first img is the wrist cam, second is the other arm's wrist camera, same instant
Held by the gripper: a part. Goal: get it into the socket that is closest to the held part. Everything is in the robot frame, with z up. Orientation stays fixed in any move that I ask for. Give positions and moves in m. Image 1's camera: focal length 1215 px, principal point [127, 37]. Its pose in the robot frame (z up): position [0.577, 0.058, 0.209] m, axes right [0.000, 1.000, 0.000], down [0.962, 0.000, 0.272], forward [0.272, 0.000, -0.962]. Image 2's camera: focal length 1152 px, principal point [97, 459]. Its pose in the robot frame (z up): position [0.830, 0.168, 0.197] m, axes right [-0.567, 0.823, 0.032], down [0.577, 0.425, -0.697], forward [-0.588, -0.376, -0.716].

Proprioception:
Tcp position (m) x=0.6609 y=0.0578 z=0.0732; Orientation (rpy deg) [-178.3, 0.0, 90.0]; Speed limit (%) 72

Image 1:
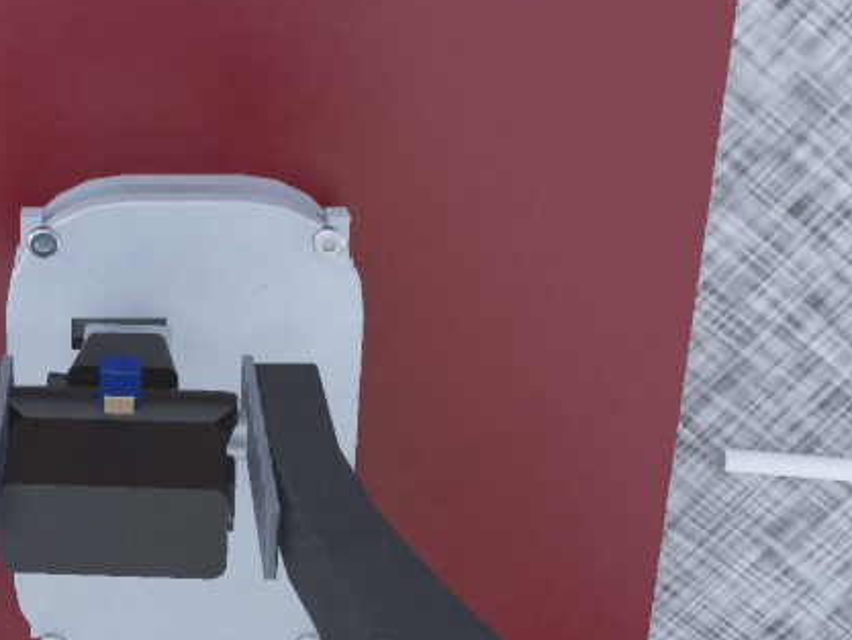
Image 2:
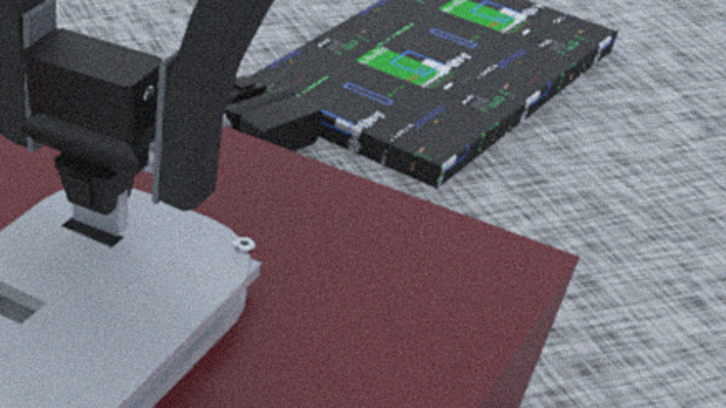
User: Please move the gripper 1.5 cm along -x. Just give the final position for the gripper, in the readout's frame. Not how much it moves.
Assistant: x=0.6459 y=0.0578 z=0.0732
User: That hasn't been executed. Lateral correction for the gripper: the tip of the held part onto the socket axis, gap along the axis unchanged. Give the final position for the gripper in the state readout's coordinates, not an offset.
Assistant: x=0.6618 y=0.0564 z=0.0732
